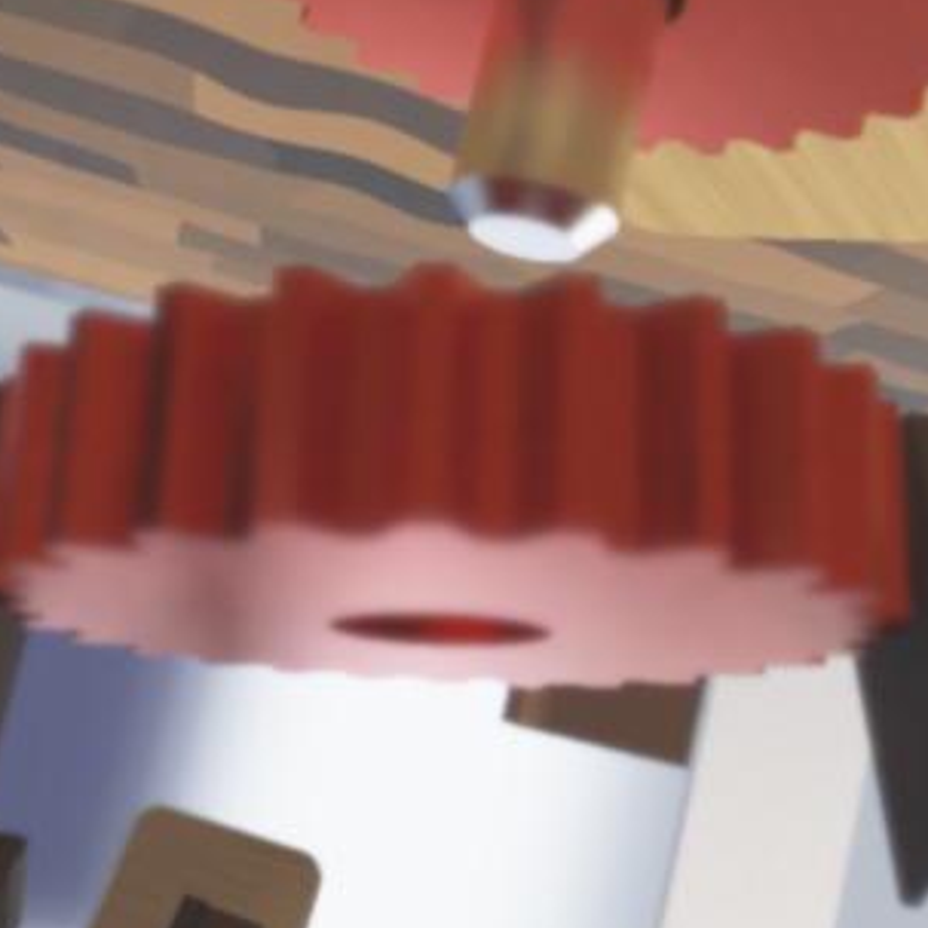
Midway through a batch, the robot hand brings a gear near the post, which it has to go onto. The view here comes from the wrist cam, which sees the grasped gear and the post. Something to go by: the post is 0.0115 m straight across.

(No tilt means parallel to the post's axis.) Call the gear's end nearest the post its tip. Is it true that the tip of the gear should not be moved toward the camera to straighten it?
No
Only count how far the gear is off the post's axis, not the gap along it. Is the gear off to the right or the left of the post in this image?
The left
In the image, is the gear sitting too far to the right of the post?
No
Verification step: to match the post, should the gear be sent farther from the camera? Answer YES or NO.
YES
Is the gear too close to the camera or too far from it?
Too close
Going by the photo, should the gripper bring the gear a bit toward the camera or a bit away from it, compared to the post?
A bit away from the camera, 3 mm.
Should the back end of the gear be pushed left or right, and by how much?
Left, 11°
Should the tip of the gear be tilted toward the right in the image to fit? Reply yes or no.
yes
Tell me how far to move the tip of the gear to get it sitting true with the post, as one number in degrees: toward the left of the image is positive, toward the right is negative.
-11°
